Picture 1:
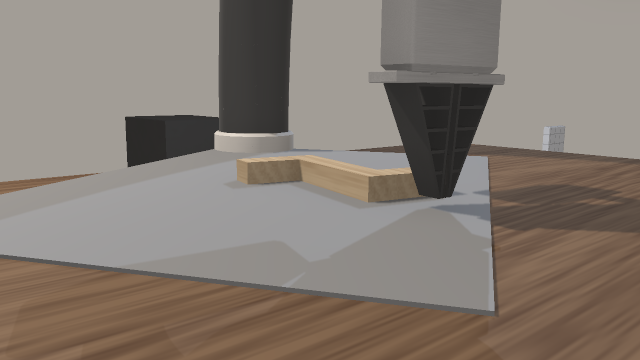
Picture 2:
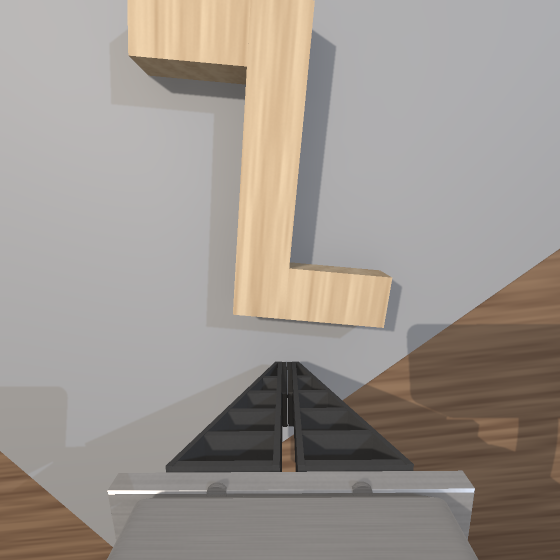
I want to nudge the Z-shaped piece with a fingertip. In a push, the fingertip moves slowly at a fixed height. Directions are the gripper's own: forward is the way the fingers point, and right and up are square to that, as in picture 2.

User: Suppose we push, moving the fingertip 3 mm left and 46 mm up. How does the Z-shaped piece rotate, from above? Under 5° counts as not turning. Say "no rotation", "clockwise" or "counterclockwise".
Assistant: no rotation

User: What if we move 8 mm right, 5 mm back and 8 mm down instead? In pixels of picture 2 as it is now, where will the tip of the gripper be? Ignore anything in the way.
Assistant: (304, 397)

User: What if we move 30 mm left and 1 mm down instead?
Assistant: (222, 378)

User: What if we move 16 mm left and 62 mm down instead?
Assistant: (256, 487)

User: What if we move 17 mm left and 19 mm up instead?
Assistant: (249, 338)
